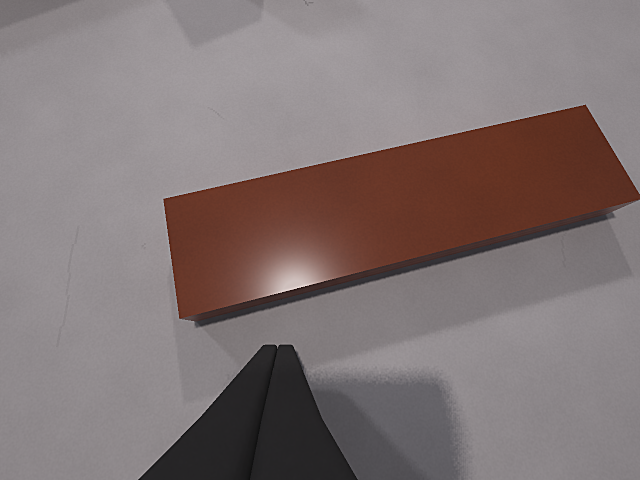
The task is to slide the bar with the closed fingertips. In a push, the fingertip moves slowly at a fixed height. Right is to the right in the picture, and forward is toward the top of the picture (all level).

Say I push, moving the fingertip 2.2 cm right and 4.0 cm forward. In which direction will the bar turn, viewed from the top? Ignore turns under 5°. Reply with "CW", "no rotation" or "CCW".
CW

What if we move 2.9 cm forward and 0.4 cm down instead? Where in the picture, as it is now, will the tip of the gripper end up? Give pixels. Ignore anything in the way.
[283, 264]
